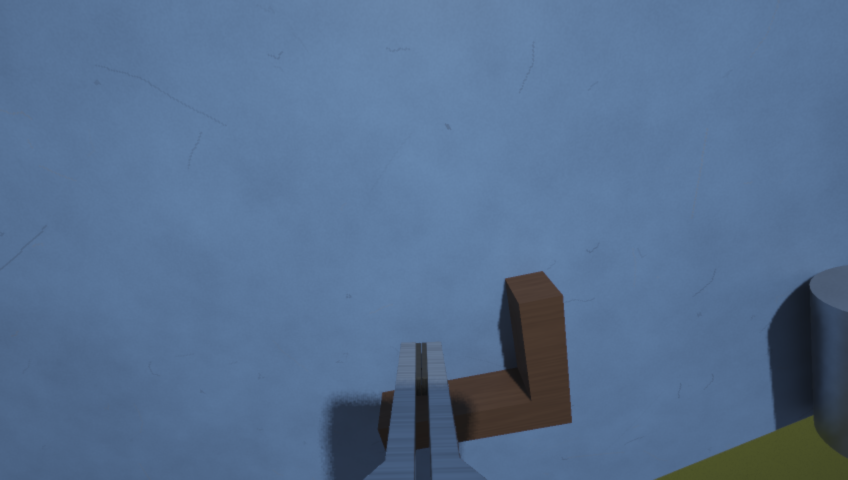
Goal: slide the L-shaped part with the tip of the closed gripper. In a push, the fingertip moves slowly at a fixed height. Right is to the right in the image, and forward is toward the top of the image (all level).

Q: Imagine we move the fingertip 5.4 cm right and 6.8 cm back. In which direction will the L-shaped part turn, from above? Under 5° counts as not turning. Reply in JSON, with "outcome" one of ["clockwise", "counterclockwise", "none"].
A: {"outcome": "counterclockwise"}
